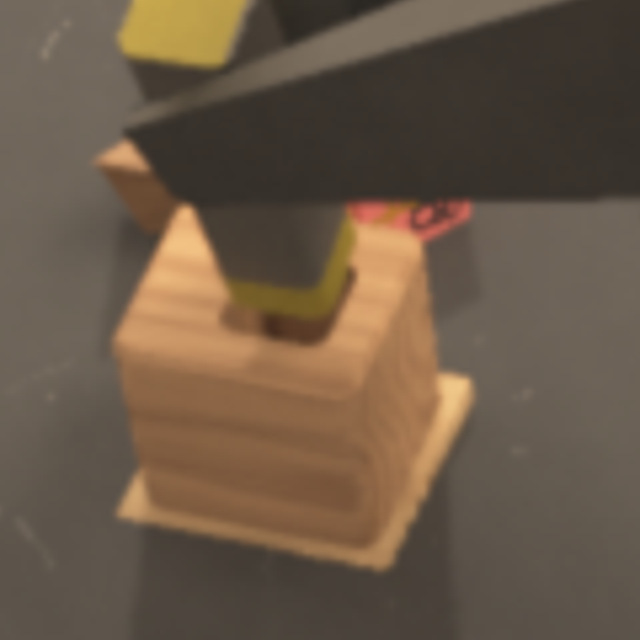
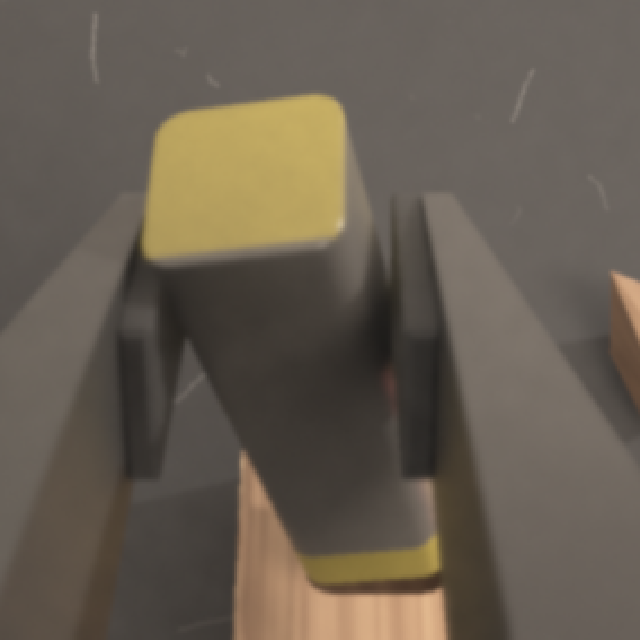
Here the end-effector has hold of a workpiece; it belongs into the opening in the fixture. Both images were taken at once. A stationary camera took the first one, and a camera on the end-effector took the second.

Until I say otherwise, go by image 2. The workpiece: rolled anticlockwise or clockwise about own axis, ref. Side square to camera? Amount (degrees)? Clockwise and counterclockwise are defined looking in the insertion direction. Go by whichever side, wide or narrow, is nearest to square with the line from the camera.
Clockwise, 18.8 degrees
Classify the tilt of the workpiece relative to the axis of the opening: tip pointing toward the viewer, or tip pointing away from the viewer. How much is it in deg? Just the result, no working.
Toward, 2.1 degrees
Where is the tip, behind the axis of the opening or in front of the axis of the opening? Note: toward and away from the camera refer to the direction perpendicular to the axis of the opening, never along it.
In front
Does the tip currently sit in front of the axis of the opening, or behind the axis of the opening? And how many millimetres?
In front, 1.7 mm
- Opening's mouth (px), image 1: [288, 296]
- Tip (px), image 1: [293, 265]
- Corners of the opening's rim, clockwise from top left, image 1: [253, 244], [363, 264], [324, 350], [212, 329]
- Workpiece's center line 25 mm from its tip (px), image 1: [248, 154]
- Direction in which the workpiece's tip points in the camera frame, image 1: [0.20, 0.42, 0.88]
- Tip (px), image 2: [372, 510]
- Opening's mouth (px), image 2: [376, 521]
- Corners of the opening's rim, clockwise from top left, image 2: [304, 453], [444, 453], [452, 594], [303, 594]
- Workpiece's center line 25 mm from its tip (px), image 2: [324, 385]
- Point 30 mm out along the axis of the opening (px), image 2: [385, 388]
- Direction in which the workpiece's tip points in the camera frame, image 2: [0.20, 0.67, 0.72]
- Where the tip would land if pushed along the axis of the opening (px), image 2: [371, 536]
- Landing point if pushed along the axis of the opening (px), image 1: [299, 302]
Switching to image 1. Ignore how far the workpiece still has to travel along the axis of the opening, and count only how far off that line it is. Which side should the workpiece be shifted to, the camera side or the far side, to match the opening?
The far side, 1.2 mm.
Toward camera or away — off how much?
1.2 mm toward the camera.
